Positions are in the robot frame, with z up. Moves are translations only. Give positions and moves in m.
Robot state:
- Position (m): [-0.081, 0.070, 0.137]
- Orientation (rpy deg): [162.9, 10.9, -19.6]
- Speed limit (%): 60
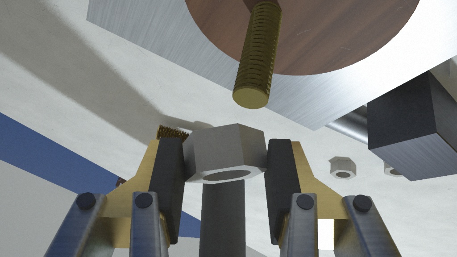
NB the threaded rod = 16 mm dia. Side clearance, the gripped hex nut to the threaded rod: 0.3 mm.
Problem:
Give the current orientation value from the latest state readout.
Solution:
[162.9, 10.9, -19.6]
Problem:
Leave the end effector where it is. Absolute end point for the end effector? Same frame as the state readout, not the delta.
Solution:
[-0.081, 0.070, 0.137]
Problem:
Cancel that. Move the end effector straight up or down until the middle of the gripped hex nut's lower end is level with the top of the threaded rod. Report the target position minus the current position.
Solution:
[0.000, 0.000, -0.026]
